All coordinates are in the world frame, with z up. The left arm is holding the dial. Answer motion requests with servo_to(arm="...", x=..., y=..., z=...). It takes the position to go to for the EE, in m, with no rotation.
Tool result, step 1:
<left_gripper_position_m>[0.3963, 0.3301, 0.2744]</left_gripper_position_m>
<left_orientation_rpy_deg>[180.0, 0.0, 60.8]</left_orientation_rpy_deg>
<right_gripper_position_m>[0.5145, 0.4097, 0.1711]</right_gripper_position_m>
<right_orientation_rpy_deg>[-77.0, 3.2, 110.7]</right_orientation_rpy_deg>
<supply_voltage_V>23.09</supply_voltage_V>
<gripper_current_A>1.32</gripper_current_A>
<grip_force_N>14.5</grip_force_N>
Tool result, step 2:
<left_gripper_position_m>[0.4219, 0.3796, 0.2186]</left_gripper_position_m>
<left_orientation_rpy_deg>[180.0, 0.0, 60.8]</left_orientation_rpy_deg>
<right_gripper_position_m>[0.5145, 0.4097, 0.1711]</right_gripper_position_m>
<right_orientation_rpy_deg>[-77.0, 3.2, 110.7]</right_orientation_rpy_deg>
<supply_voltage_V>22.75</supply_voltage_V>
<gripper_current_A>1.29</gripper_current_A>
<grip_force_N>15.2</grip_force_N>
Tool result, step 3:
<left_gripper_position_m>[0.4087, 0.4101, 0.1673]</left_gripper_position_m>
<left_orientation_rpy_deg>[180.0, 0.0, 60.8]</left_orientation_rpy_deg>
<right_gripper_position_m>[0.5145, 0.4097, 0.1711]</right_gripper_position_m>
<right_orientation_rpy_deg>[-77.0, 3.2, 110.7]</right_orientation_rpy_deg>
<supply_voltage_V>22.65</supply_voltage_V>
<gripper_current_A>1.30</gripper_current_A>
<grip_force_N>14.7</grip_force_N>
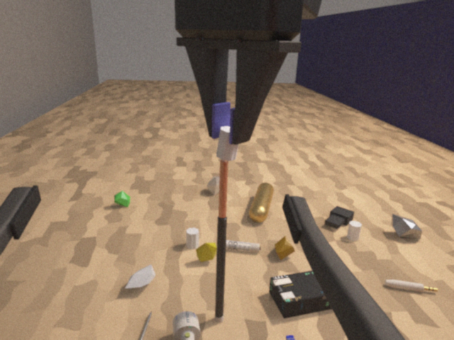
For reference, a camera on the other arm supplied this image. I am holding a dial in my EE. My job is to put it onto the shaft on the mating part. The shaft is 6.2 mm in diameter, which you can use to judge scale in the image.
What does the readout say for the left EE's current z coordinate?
0.1673
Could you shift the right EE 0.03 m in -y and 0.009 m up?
servo_to(arm="right", x=0.5145, y=0.3797, z=0.1801)
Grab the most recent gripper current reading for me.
1.30 A
